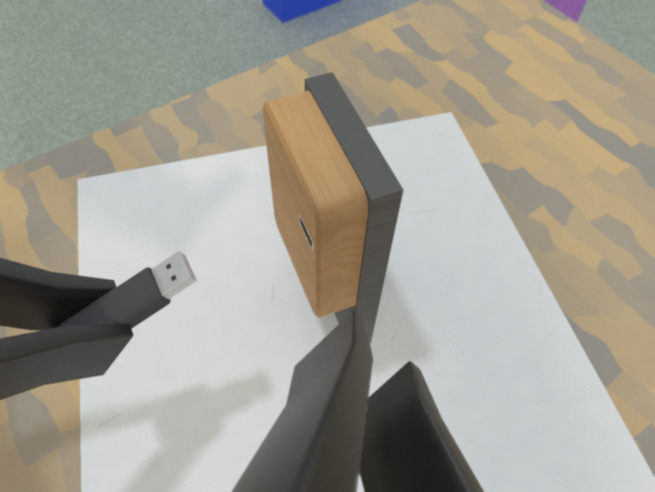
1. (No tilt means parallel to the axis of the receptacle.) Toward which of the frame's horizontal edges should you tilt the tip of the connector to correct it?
Toward the bottom edge
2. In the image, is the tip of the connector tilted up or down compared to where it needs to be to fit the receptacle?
up
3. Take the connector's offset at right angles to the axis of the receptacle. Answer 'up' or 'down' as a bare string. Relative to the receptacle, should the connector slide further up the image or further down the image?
down
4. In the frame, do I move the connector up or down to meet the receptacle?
down
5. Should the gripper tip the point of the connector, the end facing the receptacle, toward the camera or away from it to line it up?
Away from it
